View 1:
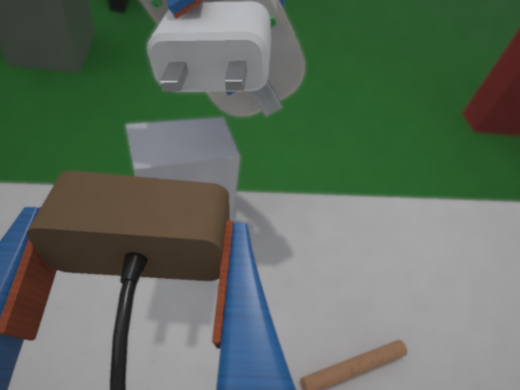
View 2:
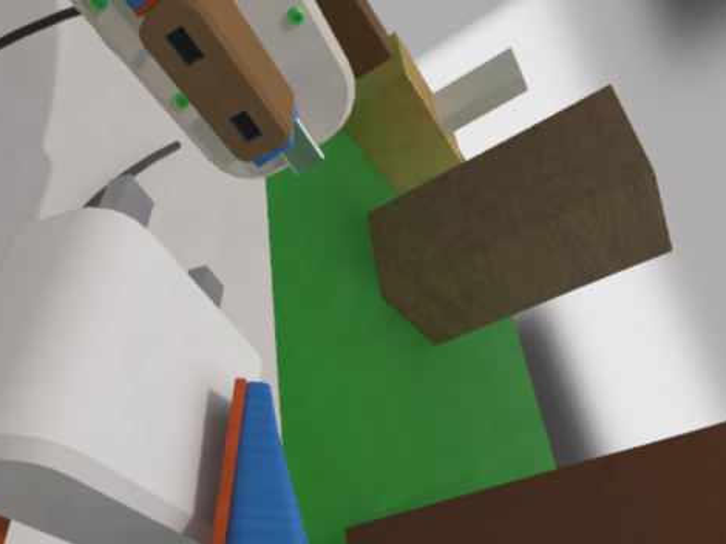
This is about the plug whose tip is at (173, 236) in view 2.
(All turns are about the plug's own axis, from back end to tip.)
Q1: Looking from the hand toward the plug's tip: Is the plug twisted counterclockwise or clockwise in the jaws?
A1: Counterclockwise
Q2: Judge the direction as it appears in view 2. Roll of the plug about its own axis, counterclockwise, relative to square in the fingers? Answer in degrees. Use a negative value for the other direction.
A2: 26
